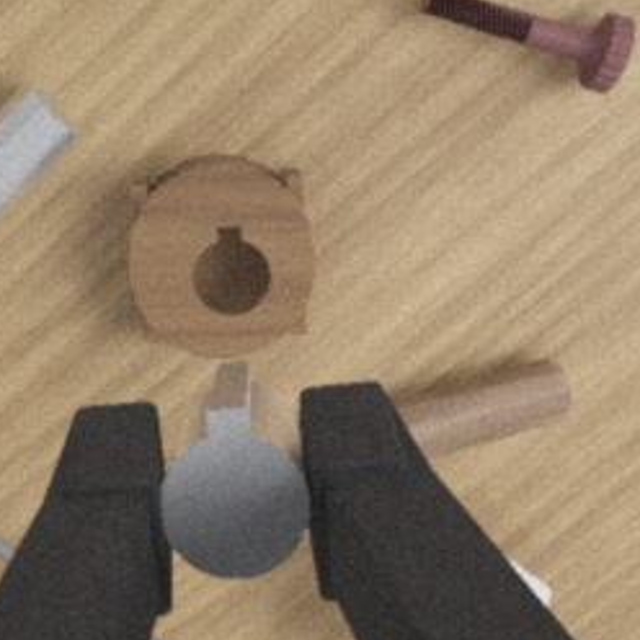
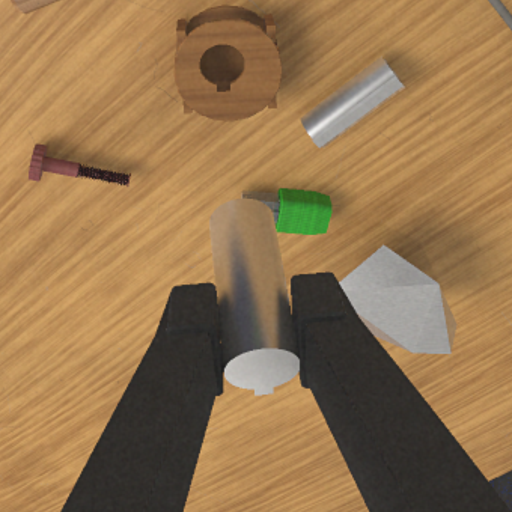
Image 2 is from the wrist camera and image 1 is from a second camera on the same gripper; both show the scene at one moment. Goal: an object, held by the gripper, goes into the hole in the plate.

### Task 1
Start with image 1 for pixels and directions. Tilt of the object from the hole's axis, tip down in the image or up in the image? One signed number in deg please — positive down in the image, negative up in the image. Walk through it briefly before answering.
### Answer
Tip at (240, 436)
30 mm back along its center line: (236, 488)
If it were straight, that would be at (252, 536)
The difference has a component of 45.7 px up in the image
At about 8.99 px/mm, that's 45.7 / 8.99 = 5.1 mm
Its tail end leans asin(5.1 / 30) = 10° that way, so its tip points down in the image
Answer: +10
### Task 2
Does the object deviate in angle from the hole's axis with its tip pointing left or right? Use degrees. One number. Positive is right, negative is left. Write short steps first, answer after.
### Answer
Tip at (240, 436)
30 mm back along its center line: (236, 488)
If it were straight, that would be at (252, 536)
The difference has a component of 16.9 px left
At about 9.78 px/mm, that's 16.9 / 9.78 = 1.7 mm
Its tail end leans asin(1.7 / 30) = 3° that way, so its tip points right
Answer: +3
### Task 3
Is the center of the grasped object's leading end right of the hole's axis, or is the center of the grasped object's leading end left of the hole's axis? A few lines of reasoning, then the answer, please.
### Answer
Tip at (240, 436), hole at (231, 277)
Gap along the axis ≈ 90.7 mm
Pushed straight in, it lands at (221, 277)
Its miss has a component of 10.2 px left
Scale that way ≈ 5.15 px/mm
Offset = 10.2 / 5.15 = 2.0 mm
Answer: left
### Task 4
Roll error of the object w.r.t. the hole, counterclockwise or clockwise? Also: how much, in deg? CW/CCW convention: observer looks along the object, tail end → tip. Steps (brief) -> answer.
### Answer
Across its tip, its midline runs from (184, 441) to (297, 432)
Matched to the hole, that would run from (184, 439) to (297, 434)
So it's rolled about 2° counterclockwise
Answer: counterclockwise, 2°
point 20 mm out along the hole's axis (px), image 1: (235, 302)
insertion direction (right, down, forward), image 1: [0.00, -0.34, 0.94]
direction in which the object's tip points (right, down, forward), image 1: [0.06, -0.17, 0.98]
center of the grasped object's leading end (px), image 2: (241, 221)
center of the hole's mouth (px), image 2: (222, 65)
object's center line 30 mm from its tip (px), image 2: (257, 333)
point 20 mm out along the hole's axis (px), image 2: (223, 89)
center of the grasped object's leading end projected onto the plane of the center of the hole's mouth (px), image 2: (228, 65)
